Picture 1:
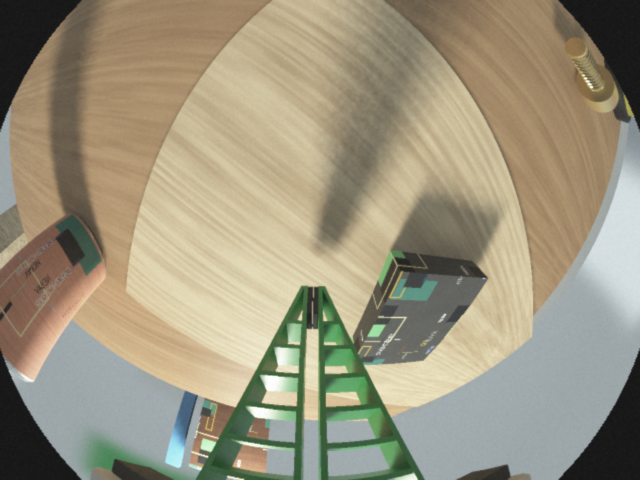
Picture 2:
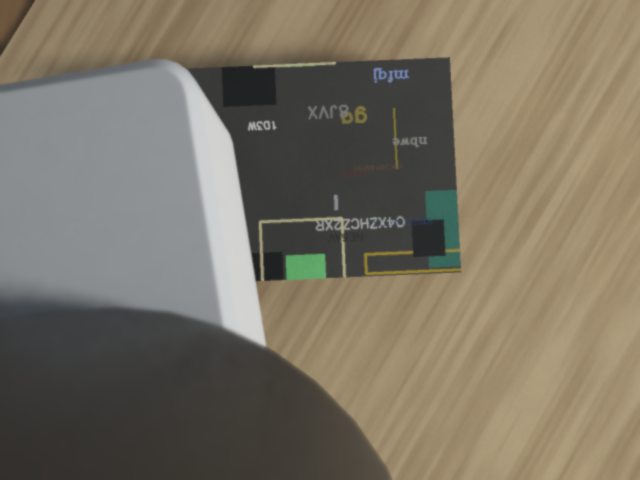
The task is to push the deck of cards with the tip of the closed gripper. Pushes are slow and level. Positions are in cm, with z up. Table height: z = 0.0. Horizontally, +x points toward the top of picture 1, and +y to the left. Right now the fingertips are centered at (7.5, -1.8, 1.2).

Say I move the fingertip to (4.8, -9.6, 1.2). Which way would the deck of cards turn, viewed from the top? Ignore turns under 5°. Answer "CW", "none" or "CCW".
CW

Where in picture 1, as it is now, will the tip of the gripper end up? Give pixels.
(437, 317)

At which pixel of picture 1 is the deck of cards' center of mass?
(412, 320)
